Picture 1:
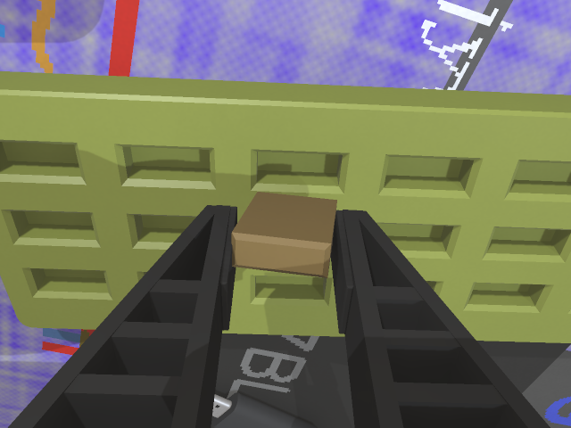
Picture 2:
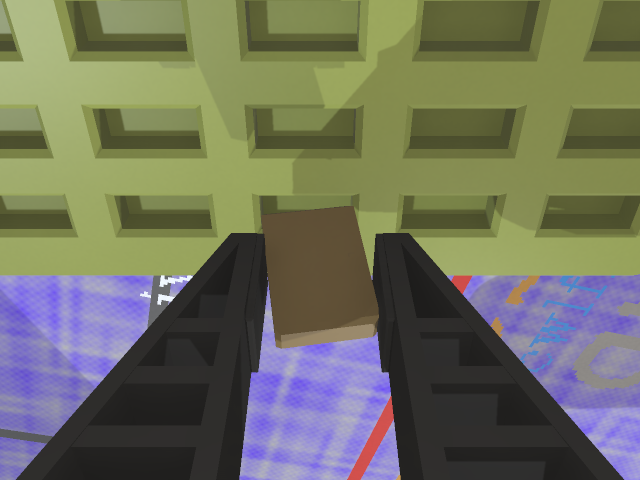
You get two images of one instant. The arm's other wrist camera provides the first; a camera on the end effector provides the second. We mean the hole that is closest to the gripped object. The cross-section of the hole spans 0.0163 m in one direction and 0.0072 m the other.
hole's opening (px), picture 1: (298, 172)
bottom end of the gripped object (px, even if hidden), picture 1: (296, 208)
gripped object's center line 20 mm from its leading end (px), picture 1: (280, 252)
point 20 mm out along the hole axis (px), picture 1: (301, 238)
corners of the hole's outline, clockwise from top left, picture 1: (256, 154), (343, 157), (339, 189), (256, 186)
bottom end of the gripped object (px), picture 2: (307, 218)
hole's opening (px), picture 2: (306, 216)
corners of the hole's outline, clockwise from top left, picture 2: (258, 198), (352, 198), (351, 232), (261, 232)
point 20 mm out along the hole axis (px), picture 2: (303, 291)
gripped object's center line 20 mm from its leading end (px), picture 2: (326, 325)
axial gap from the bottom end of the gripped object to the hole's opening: 6 mm
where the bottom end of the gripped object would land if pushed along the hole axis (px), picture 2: (307, 197)
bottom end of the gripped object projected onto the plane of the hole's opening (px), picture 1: (295, 189)
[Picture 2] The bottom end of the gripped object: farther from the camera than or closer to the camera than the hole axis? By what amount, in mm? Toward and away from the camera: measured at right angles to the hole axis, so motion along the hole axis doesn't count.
closer, 4 mm
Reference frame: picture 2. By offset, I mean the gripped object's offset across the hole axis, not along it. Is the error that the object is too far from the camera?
No
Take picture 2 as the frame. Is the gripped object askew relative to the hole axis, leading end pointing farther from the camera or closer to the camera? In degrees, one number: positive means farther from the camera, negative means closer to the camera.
-16.1
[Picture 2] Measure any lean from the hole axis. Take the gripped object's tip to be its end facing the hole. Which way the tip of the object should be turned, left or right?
It should be turned to the right.
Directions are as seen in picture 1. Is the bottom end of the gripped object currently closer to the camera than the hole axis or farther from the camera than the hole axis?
farther
